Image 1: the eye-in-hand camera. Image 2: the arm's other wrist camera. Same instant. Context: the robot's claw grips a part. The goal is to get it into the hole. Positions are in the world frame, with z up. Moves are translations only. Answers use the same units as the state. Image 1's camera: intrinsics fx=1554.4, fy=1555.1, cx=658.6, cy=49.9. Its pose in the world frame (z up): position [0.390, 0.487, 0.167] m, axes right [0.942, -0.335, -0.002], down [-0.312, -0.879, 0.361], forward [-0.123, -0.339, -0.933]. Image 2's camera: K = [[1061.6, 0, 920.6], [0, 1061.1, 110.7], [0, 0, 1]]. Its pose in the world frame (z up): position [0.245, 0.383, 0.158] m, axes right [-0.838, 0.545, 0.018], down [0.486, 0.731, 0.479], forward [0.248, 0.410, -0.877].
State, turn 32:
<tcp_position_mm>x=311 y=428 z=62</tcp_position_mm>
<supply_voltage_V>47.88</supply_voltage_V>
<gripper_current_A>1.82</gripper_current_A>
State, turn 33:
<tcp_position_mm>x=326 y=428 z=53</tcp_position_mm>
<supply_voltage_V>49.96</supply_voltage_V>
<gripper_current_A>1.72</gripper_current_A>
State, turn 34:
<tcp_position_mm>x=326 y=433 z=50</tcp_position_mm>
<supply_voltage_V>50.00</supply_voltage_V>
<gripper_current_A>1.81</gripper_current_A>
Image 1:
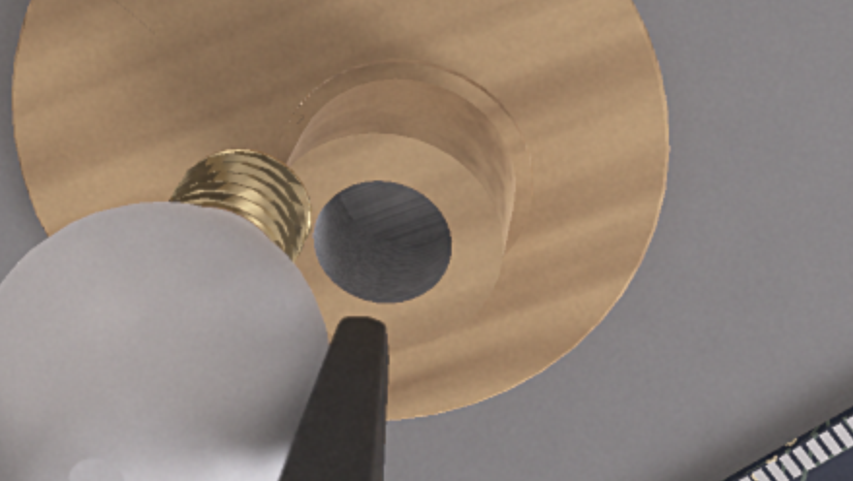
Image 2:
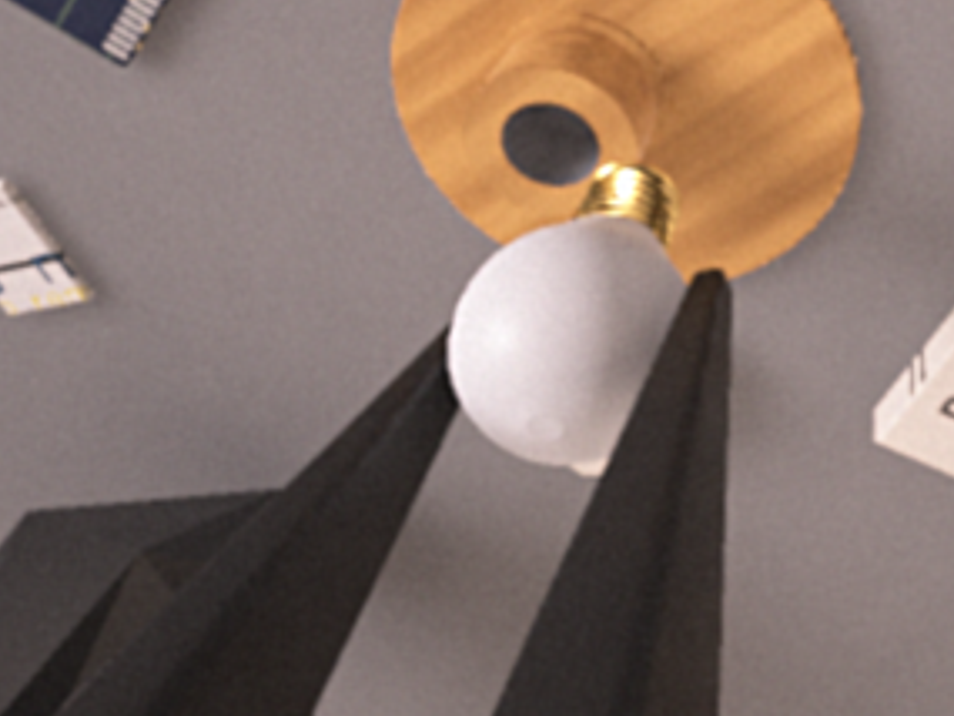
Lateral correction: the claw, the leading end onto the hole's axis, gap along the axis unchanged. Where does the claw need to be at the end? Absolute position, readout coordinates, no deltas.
x=335 y=421 z=50
